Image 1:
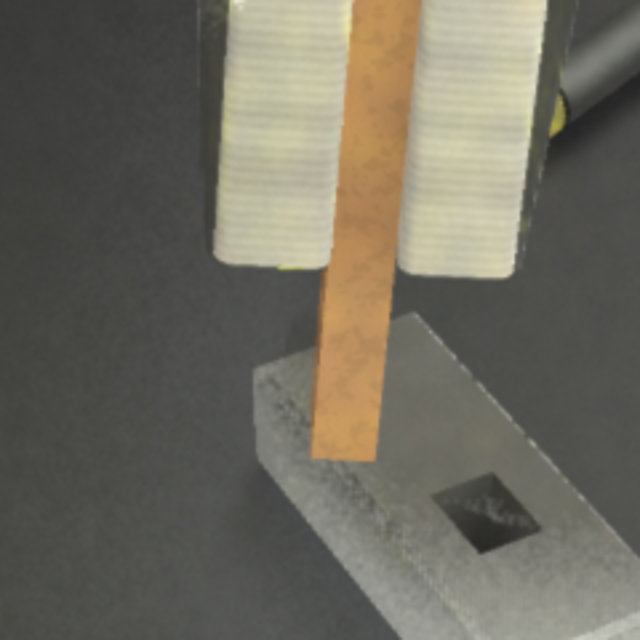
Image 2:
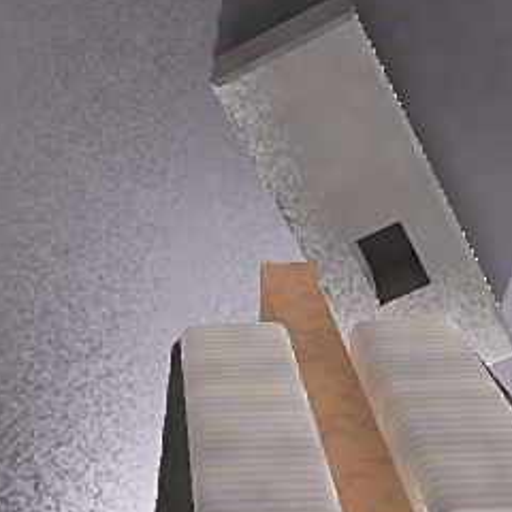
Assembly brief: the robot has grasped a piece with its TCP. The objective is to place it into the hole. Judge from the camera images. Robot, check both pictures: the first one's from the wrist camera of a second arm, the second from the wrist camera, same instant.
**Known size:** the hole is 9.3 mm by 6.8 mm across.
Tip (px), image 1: (342, 432)
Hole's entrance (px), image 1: (486, 512)
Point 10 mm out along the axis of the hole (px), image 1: (487, 429)
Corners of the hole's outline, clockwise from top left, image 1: (429, 495), (492, 471), (544, 530), (480, 555)
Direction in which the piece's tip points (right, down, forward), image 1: [-0.08, 0.82, 0.57]
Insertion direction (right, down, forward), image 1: [0.01, 0.78, 0.62]
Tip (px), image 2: (284, 296)
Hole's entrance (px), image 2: (390, 264)
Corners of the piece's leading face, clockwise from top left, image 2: (260, 263), (310, 262), (308, 328), (259, 330)
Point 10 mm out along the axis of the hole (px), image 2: (401, 301)
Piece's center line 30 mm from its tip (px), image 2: (329, 435)
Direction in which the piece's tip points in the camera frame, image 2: [-0.02, -0.32, 0.95]
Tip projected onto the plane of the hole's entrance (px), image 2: (281, 260)
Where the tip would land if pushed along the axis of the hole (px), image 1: (344, 513)
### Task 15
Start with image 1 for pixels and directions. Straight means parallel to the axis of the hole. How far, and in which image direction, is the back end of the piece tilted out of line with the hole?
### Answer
5° to the right
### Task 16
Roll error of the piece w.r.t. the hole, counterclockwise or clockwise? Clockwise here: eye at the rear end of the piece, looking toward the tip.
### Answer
Clockwise
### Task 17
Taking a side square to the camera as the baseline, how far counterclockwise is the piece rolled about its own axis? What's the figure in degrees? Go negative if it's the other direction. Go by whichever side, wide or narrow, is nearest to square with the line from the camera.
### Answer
+4
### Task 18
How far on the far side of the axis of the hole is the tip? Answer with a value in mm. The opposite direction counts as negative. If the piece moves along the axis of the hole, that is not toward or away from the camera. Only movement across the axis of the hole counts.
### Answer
0.0
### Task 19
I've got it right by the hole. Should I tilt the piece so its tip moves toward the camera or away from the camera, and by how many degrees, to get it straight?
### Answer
Tip away from the camera, 4°
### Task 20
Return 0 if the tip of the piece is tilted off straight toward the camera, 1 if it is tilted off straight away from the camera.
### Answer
0
